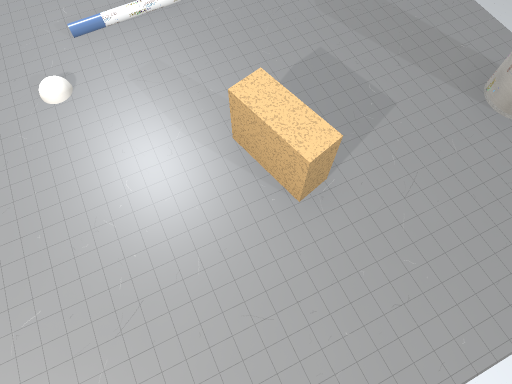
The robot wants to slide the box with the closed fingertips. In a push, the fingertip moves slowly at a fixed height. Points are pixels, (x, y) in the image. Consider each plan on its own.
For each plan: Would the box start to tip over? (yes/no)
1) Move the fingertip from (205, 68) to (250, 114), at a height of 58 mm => no
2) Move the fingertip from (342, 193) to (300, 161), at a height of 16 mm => no
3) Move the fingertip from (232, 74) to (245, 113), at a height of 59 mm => no
